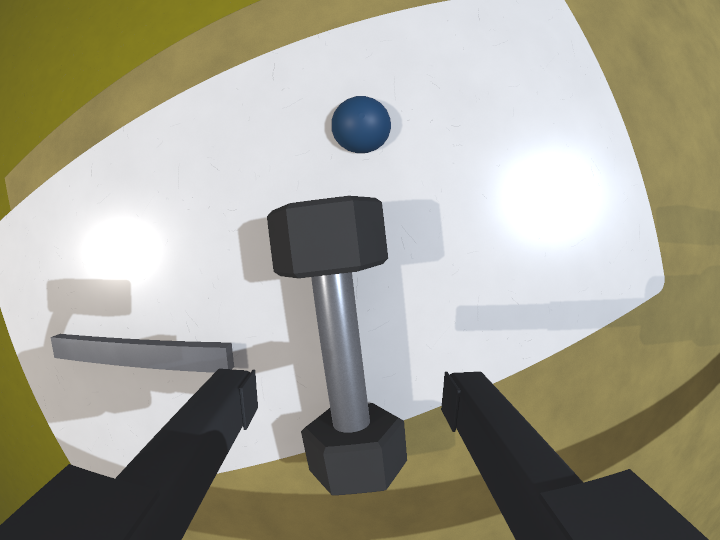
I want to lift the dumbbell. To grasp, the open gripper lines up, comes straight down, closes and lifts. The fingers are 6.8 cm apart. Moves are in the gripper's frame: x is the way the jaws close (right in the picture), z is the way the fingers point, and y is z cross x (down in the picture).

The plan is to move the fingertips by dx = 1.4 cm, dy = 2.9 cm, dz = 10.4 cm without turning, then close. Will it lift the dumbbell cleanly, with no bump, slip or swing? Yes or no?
No

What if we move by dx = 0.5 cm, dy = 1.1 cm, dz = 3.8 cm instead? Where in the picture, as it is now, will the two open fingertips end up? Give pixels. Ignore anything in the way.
(287, 378) and (432, 378)

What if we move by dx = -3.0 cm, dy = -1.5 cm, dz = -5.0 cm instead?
(100, 397) and (365, 424)

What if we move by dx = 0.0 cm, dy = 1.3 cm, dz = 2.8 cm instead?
(273, 391) and (425, 392)

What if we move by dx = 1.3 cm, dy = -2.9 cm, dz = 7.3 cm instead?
(311, 285) and (437, 286)

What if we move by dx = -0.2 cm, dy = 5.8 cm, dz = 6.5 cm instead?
(288, 433) and (405, 434)

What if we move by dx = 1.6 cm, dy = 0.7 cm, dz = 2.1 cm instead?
(306, 385) and (464, 383)

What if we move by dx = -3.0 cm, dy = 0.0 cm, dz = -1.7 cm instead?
(163, 400) and (362, 415)

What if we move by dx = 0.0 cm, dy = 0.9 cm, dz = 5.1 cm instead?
(282, 364) and (417, 366)
